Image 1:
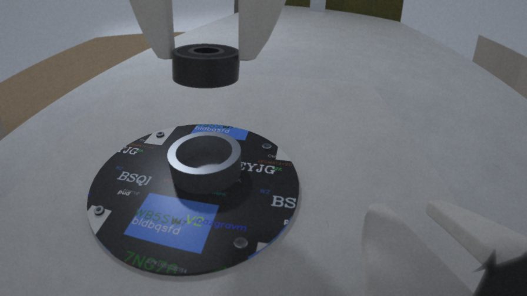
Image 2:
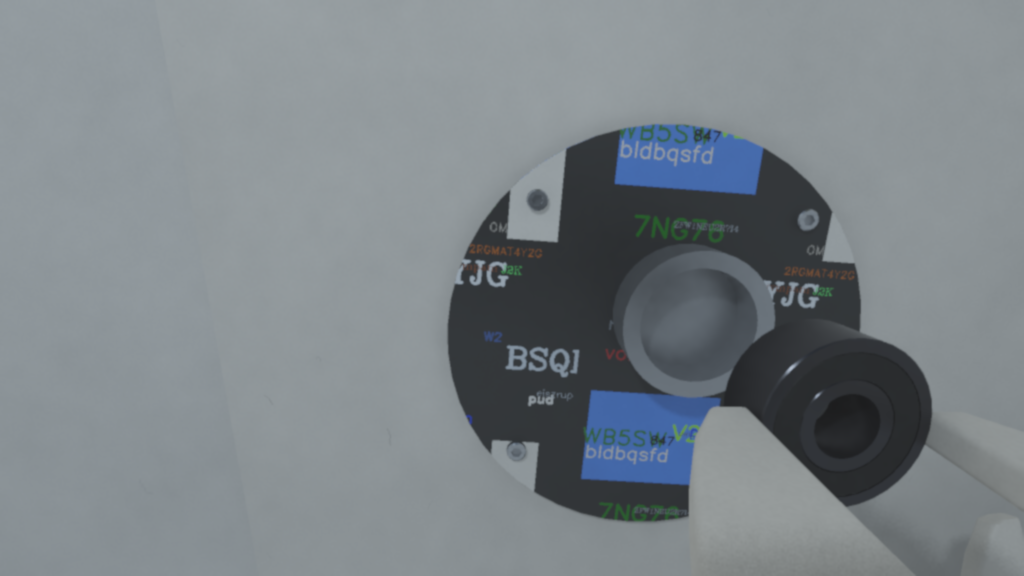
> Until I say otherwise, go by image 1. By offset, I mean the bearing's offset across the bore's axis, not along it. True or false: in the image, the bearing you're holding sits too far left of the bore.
False

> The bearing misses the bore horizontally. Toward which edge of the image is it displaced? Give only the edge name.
right

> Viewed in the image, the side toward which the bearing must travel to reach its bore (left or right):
Left

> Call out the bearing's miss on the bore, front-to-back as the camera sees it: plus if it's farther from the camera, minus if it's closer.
-2.7 mm

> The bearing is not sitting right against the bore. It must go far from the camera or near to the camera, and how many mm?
Far from the camera, by 2.7 mm.

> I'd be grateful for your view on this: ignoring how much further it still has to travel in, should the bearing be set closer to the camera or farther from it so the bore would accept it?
farther

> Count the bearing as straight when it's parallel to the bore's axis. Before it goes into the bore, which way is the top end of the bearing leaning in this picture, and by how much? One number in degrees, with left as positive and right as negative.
-4°

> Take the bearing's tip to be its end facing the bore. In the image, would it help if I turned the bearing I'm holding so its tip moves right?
Yes

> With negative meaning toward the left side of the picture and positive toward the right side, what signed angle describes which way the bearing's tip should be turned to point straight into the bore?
+4°
